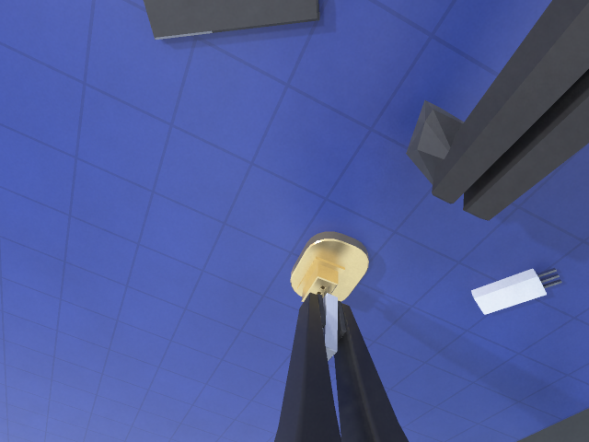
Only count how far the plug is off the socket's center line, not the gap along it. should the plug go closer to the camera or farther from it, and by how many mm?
farther from the camera, 1.4 mm
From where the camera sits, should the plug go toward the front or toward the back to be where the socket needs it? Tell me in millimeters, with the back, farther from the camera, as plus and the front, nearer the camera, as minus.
+1.4 mm
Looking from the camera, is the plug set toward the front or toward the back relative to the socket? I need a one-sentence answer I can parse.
It is set toward the front.
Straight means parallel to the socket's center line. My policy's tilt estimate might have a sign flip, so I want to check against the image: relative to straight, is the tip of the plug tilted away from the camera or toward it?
The tip is tilted away from the camera.
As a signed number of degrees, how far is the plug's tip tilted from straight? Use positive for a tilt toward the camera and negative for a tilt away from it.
-3°
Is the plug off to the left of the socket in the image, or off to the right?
It's off to the right.
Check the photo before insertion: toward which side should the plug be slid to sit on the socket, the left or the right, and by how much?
The left, 2.6 mm
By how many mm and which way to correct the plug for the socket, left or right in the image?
2.6 mm left
